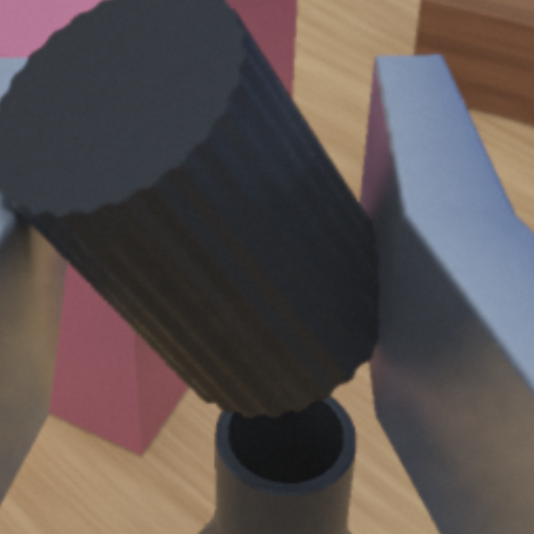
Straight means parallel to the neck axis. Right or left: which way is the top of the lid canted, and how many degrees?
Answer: Left, 25.2 degrees
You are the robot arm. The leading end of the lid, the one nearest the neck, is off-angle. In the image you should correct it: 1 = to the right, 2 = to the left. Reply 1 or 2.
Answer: 2
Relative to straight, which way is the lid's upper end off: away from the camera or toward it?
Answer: Its upper end is off toward the camera.
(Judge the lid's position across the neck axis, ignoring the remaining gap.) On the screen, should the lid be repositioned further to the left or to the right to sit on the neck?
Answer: It should be repositioned further to the right.
